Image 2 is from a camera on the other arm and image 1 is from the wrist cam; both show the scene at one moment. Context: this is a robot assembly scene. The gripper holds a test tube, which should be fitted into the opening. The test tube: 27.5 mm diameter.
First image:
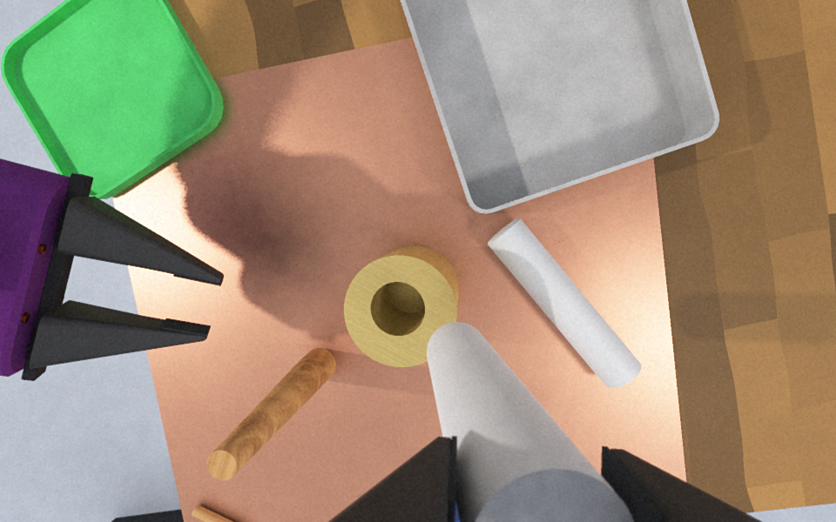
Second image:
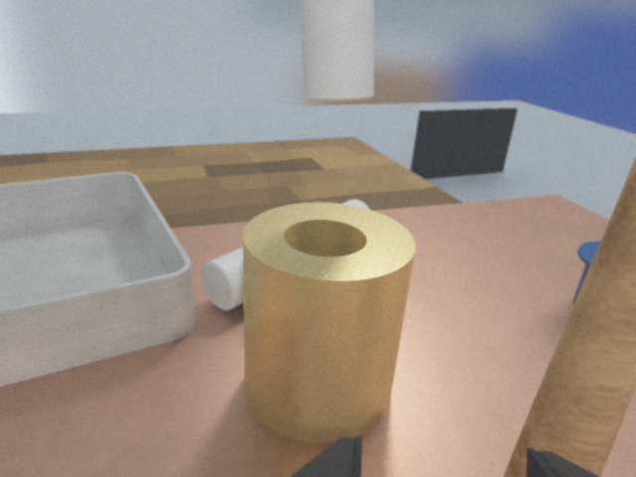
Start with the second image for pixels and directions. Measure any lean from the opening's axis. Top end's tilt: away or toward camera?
away
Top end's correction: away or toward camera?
toward
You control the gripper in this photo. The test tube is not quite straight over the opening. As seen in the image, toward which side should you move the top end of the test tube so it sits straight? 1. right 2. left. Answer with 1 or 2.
1
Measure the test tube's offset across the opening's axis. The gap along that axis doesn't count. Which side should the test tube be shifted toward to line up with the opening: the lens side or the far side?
the lens side
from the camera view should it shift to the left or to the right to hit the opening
to the left
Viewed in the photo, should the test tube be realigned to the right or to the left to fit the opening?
Left
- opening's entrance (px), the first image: x=397, y=309
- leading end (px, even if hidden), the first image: x=456, y=351
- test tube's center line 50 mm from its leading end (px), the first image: x=474, y=388
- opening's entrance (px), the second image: x=325, y=236
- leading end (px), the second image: x=338, y=99
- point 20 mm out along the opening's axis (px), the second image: x=329, y=186
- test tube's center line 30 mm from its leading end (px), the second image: x=337, y=16
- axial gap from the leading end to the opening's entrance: 4.40 cm
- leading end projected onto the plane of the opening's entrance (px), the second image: x=330, y=201
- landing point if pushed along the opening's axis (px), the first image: x=458, y=326
